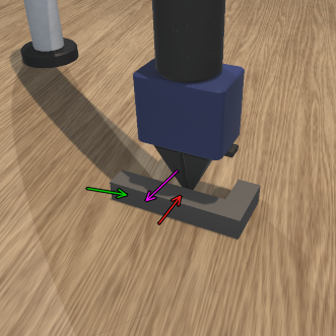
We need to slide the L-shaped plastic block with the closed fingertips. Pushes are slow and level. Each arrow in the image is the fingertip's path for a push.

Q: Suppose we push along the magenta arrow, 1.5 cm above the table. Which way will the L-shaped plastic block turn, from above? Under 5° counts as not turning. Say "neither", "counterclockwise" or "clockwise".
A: counterclockwise
